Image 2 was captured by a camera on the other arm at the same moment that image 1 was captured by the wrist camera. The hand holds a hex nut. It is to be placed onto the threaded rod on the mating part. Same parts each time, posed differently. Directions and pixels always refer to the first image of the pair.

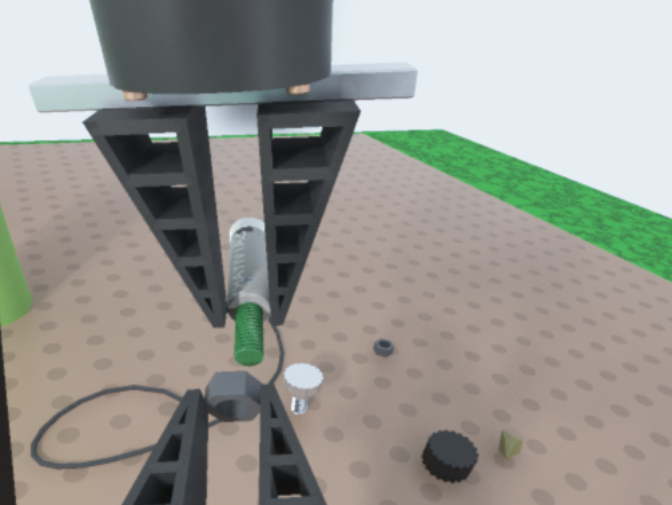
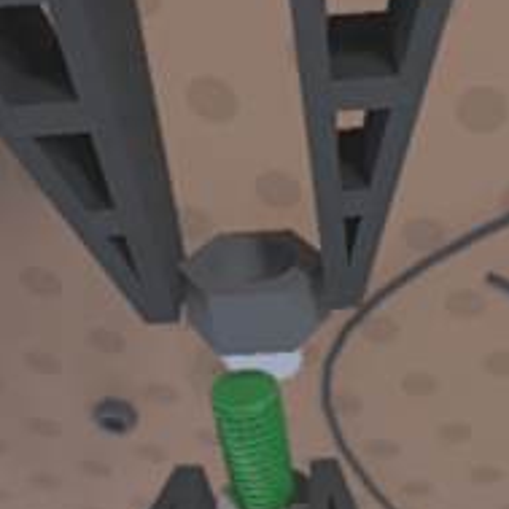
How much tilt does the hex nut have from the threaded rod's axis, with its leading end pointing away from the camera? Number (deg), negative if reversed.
-1

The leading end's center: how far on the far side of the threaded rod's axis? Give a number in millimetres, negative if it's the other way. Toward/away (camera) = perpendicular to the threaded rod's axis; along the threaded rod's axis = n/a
-0.9

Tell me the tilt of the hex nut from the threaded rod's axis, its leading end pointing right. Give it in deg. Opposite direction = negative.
1

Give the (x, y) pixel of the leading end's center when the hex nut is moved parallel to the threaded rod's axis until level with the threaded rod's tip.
(235, 356)

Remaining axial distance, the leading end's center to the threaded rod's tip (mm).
11.5 mm

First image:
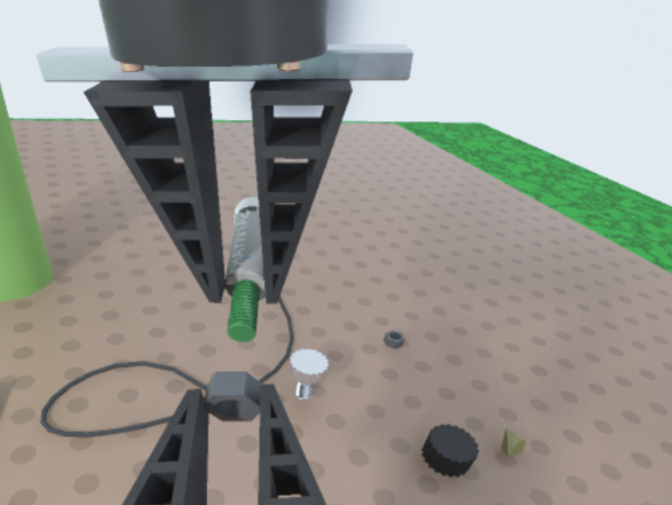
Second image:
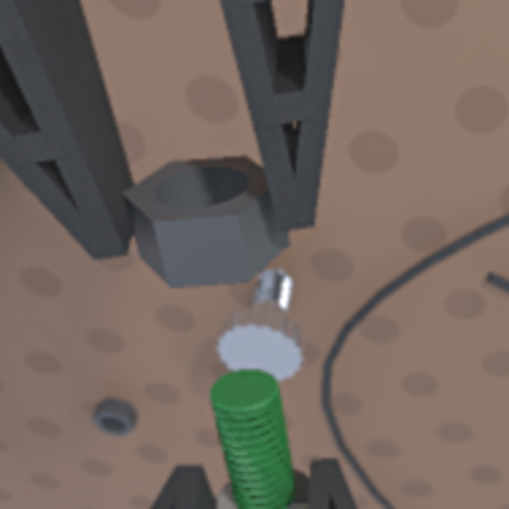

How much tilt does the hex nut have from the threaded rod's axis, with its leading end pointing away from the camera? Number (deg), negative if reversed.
0

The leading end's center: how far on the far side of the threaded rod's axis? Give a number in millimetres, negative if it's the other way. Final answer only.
-0.3

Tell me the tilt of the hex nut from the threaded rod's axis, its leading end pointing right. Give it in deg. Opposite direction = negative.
0

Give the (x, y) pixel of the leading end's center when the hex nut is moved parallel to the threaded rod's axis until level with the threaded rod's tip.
(241, 333)

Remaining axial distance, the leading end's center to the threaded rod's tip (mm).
20.9 mm

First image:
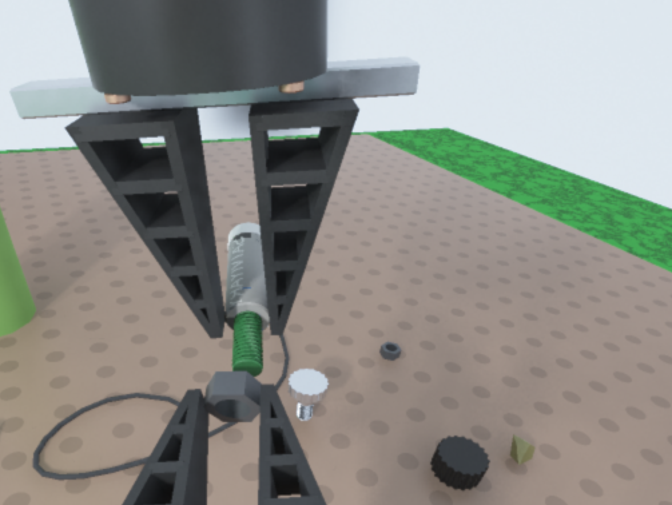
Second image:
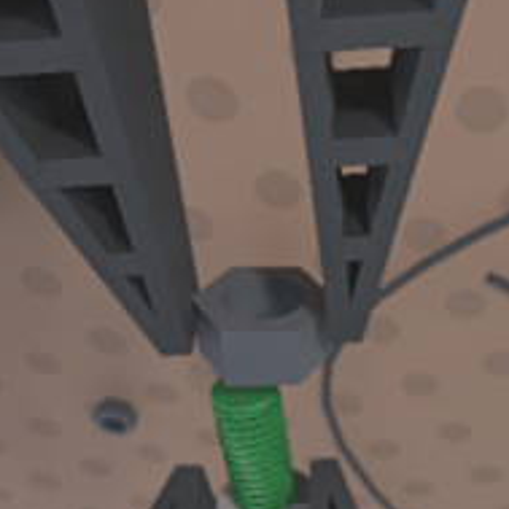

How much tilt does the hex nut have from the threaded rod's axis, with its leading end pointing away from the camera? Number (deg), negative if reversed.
-1

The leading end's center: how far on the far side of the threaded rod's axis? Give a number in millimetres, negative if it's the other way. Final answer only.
1.9

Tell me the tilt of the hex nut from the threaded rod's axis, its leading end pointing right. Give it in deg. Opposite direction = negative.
4

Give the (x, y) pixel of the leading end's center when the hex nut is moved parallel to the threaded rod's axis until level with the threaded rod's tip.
(235, 373)

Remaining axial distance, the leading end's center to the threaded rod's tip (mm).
4.8 mm

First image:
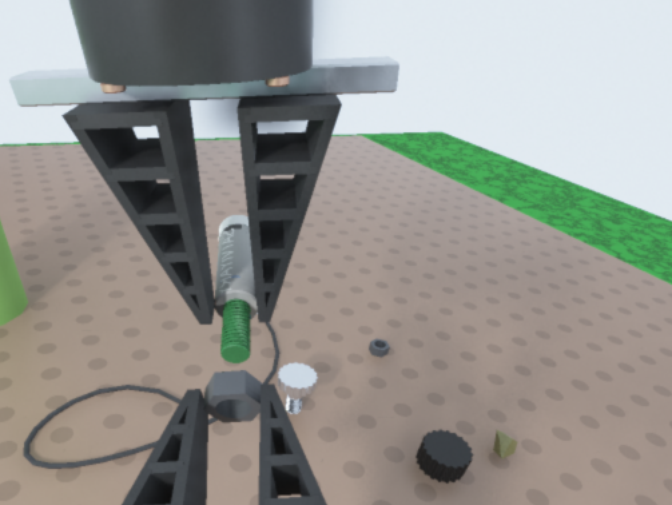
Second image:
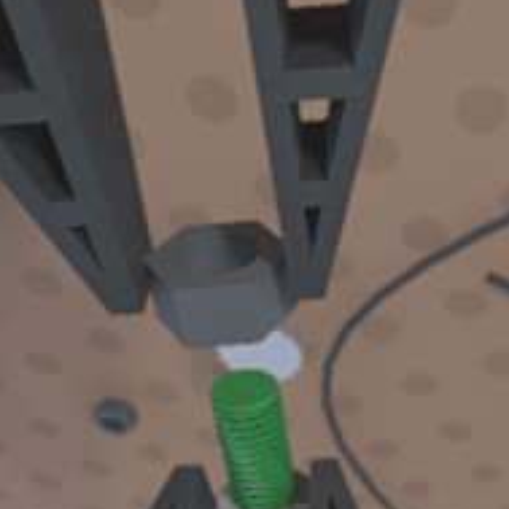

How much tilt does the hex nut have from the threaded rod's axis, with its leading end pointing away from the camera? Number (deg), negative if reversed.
0

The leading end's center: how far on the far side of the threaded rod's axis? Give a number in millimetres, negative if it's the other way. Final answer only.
0.0

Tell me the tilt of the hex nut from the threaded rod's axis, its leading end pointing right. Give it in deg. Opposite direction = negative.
0

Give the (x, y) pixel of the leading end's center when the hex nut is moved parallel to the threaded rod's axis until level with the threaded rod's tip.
(235, 354)

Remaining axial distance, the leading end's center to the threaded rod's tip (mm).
12.2 mm
